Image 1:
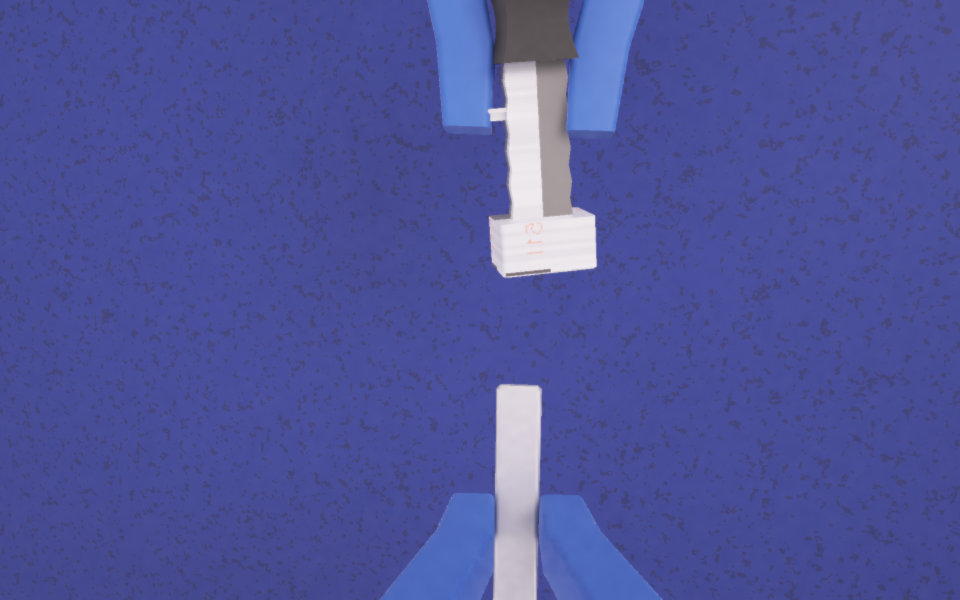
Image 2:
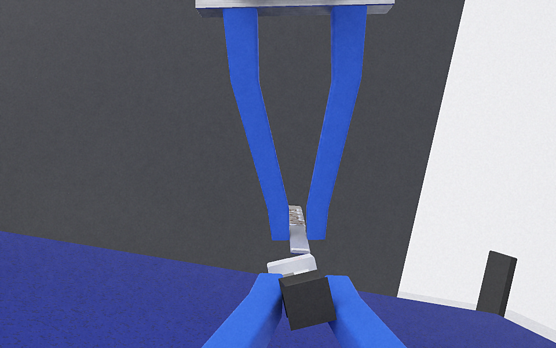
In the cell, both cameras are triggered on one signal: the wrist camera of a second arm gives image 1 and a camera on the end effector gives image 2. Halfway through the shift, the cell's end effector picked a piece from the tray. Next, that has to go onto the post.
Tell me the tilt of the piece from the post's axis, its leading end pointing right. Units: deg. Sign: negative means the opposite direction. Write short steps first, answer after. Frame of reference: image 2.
Leading end at (291,272)
50 mm back along its center line: (307,300)
If it were straight, that would be at (295,321)
The difference has a component of 14.3 px right
At about 3.22 px/mm, that's 14.3 / 3.22 = 4.4 mm
Its tail end leans asin(4.4 / 50) = 5° that way, so its leading end points left
Answer: -5
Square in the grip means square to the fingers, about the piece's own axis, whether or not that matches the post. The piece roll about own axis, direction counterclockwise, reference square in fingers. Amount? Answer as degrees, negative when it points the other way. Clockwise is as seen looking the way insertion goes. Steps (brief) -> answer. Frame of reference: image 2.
Across its leading end, its midline runs from (269,278) to (313,267)
Square in the fingers, that would run from (269,272) to (314,273)
So it's rolled about 14° counterclockwise
Answer: 14
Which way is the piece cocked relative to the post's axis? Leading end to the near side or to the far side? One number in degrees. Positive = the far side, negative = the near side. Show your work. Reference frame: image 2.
If it were straight, the piece would be seen about 17° from end-on
It's seen about 11° from end-on
Its tail end leans 17 - 11 = 6° to the near side, so its leading end points to the far side
Answer: 6
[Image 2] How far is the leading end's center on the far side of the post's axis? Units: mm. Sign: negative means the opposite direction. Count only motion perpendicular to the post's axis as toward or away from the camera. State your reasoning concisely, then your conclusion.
Image 2: leading end at (291,272), post at (300,251)
Image 1: leading end at (543,266), post at (519,385)
Let g be the gap along the axis, d the offset away from image 2's camera, and s the offset to the right in image 2
s ≈ -4.6 mm
In image 2 it looks 8.0 mm out along the axis: 0.26 g + 0.97 d + 0.04 s = 8.0
In image 1 it looks 23.8 mm out along the axis: 0.97 g + 0.23 d - 0.03 s = 23.8
Solving: g = 23.9 mm, d = 2.0 mm
Answer: 2.0
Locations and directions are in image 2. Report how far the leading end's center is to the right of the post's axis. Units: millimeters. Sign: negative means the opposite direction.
-4.6
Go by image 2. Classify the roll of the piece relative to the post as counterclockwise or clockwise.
counterclockwise
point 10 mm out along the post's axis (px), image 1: (520,336)
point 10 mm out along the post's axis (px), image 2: (301,257)
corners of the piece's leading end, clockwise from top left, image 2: (266,263), (310,252), (317,282), (273,292)
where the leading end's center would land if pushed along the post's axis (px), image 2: (290,257)
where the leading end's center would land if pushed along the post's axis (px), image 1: (540,382)
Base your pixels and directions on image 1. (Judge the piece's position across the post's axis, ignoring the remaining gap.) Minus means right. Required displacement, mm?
4.3 mm
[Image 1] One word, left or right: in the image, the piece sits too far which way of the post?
right
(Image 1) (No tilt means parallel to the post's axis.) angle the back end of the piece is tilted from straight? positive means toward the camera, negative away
+8°
